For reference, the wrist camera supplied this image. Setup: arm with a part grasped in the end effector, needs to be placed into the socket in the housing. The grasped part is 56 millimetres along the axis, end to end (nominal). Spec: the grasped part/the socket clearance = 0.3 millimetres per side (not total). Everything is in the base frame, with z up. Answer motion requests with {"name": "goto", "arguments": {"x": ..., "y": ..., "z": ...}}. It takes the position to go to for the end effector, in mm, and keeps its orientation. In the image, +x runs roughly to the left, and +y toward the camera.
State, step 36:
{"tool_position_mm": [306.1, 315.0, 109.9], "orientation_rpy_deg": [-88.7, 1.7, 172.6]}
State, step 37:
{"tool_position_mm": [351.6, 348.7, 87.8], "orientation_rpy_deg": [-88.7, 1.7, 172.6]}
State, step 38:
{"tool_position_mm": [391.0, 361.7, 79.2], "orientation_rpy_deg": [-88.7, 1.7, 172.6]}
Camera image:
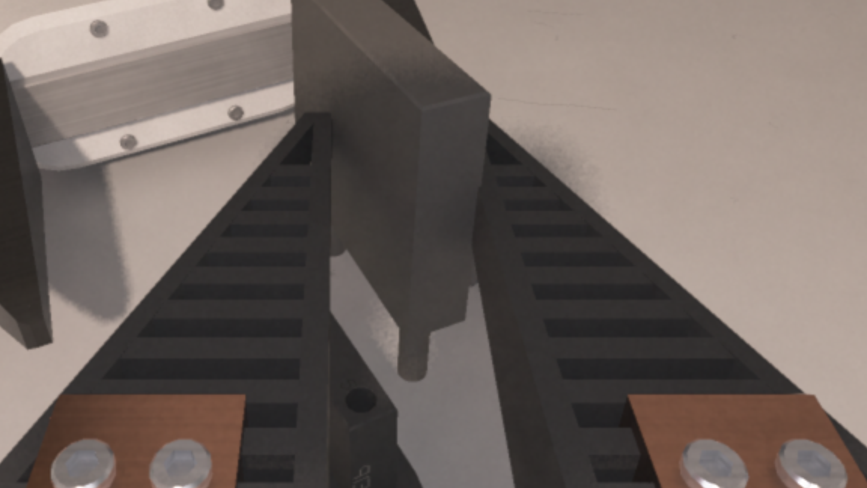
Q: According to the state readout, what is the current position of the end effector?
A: [391.0, 361.7, 79.2]
